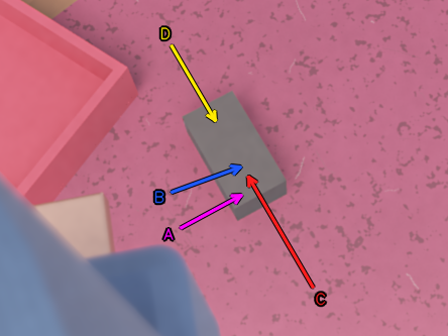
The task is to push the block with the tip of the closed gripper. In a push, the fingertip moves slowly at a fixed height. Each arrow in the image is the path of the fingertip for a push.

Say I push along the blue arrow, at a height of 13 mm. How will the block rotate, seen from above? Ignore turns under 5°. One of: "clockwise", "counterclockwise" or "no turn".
counterclockwise
